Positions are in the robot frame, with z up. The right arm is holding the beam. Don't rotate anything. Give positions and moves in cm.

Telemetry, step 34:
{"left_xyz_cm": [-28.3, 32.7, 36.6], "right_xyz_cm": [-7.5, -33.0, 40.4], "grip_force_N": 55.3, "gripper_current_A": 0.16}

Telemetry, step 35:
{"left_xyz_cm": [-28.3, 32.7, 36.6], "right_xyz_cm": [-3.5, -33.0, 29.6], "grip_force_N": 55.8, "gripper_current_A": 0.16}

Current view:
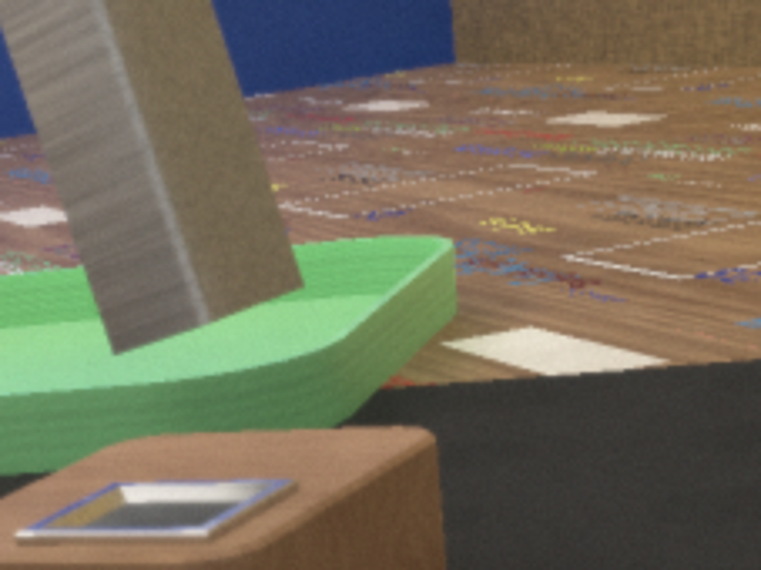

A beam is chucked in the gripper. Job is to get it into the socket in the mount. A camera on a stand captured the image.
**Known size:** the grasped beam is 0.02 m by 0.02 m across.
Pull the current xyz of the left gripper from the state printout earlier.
[-28.3, 32.7, 36.6]

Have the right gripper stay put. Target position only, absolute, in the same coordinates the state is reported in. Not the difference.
[-3.5, -33.0, 29.6]

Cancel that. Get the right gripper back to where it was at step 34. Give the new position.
[-7.5, -33.0, 40.4]
